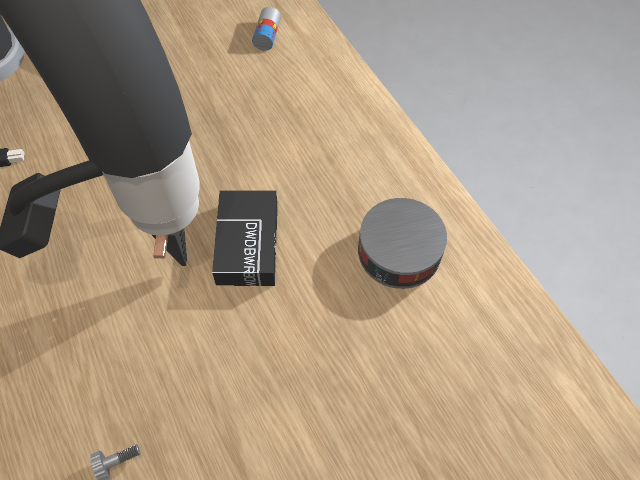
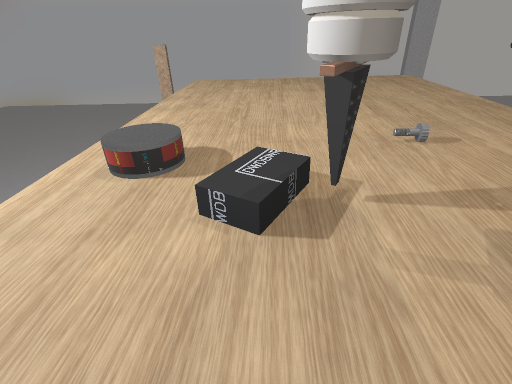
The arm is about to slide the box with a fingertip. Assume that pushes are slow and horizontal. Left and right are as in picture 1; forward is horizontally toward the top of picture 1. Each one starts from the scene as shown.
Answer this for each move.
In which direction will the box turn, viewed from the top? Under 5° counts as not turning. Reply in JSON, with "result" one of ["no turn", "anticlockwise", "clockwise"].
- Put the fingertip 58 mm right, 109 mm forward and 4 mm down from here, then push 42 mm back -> {"result": "no turn"}
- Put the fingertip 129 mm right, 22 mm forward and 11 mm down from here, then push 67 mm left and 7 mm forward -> {"result": "no turn"}
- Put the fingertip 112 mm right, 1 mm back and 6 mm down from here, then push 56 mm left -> {"result": "clockwise"}
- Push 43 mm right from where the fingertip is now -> {"result": "anticlockwise"}
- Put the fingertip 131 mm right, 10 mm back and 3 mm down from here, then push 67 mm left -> {"result": "clockwise"}
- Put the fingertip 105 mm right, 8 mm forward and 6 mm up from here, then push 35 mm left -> {"result": "clockwise"}
